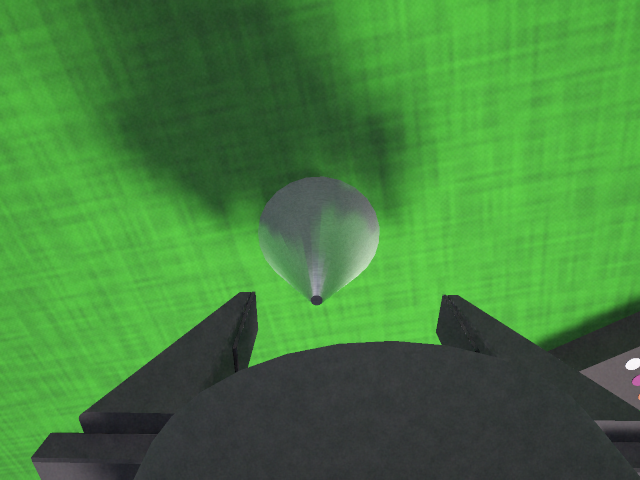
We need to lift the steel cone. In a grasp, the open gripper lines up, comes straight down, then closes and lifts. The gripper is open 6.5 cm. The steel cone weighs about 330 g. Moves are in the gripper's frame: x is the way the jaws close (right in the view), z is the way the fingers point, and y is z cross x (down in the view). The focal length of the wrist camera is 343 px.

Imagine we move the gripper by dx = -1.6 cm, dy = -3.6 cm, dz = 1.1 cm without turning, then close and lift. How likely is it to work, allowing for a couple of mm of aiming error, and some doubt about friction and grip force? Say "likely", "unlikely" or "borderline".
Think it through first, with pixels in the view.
Open fingertips: (208, 204) and (397, 206)
Their height above the table: 2.9 cm
Way in: clear.
Between the pads: nothing. They close 0.3 cm to the side of it.
Answer: unlikely

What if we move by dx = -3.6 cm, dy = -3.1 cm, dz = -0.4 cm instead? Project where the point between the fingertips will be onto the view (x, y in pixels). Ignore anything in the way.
(238, 235)

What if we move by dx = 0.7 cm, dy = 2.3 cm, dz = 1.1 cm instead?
(361, 342)

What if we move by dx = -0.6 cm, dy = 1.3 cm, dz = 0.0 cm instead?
(330, 341)
